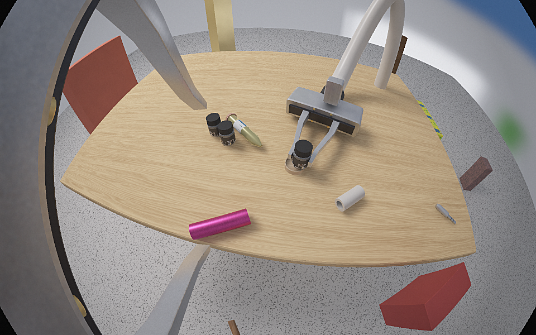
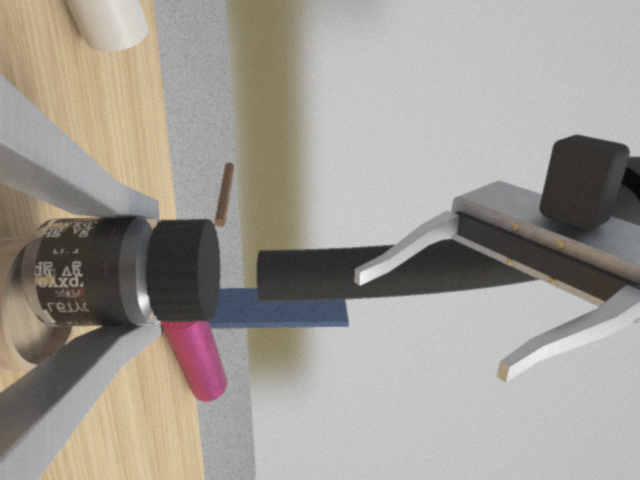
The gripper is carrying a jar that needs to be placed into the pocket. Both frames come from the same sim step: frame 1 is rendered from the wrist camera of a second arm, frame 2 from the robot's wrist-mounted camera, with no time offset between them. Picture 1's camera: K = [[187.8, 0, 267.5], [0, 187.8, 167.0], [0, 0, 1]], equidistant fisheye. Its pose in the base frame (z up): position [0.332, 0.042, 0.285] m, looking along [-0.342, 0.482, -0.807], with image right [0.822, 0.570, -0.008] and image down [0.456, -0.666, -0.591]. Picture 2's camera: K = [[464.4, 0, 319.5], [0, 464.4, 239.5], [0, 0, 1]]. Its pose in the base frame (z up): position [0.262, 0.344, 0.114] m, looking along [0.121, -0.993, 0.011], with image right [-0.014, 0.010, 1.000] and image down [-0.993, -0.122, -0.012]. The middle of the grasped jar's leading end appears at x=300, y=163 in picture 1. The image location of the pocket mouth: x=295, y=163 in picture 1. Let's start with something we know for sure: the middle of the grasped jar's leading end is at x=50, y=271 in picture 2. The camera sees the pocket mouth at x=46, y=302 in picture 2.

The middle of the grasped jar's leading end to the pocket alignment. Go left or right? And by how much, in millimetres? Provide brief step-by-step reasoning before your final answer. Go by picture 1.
Leading end at x=300, y=163, pocket at x=295, y=163
Gap along the axis ≈ 2.2 mm
Pushed straight in, it lands at x=300, y=164
Its miss has a component of 5.1 px right
Scale that way ≈ 0.61 px/mm
Offset = 5.1 / 0.61 = 8.4 mm
Answer: Left, 8.4 mm

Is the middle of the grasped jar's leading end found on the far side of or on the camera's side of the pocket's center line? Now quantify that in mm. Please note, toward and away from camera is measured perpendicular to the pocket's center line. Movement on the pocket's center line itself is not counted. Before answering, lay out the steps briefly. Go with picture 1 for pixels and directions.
Picture 1: leading end at x=300, y=163, pocket at x=295, y=163
Picture 2: leading end at x=50, y=271, pocket at x=46, y=302
Let g be the gap along the axis, d the offset away from picture 1's camera, and s the offset to the right in picture 1
s ≈ 8.3 mm
In picture 1 it looks 1.1 mm out along the axis: 0.62 g + 0.78 d - 0.02 s = 1.1
In picture 2 it looks 0.5 mm out along the axis: 0.87 g - 0.46 d - 0.18 s = 0.5
Solving: g = 2.2 mm, d = -0.1 mm
Answer: Camera's side, 0.1 mm
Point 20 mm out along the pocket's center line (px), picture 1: x=296, y=155
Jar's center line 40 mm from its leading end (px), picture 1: x=303, y=146
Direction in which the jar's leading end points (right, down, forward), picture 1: [0.01, 0.59, 0.81]
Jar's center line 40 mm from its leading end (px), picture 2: x=204, y=269
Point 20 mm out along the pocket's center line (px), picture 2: x=122, y=301
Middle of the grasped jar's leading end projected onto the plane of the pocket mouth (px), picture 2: x=41, y=272

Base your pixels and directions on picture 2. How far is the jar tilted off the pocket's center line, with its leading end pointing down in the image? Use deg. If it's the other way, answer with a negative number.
0

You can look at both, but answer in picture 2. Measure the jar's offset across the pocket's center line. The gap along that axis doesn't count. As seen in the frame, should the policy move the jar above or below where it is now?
Below

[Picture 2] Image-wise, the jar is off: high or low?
High
